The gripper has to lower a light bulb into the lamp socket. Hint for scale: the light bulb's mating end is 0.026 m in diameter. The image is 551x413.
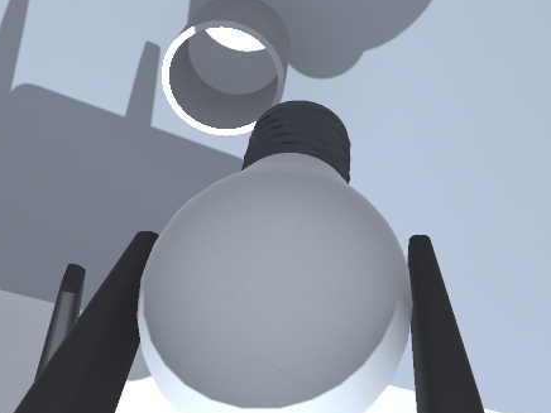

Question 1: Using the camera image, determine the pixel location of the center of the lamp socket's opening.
(223, 79)
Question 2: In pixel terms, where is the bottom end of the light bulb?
(300, 141)
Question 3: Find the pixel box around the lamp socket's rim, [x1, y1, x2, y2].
[169, 27, 277, 129]
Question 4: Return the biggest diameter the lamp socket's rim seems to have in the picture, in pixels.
110 px
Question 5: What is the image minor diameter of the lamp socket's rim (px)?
100 px
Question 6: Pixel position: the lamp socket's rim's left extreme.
(169, 67)
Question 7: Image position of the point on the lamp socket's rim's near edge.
(234, 29)
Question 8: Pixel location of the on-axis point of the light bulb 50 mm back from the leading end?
(281, 276)
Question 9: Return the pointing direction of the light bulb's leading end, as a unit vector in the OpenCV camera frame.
[-0.01, -0.47, 0.88]
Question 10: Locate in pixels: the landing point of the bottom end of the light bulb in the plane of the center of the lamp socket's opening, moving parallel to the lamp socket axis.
(301, 135)
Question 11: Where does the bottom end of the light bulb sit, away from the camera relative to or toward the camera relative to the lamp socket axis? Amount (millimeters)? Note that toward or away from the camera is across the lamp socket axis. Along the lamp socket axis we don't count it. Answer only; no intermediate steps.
away, 10.2 mm
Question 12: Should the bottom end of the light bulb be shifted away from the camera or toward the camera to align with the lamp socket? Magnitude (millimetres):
toward, 10.2 mm
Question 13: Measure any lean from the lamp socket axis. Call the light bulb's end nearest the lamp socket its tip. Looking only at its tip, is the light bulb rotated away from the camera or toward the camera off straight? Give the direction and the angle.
Toward the camera, 7°
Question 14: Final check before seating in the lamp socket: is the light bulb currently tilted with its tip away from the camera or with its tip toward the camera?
It is tilted with its tip 7° toward the camera.
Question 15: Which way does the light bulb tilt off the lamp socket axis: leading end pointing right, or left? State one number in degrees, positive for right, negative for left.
1
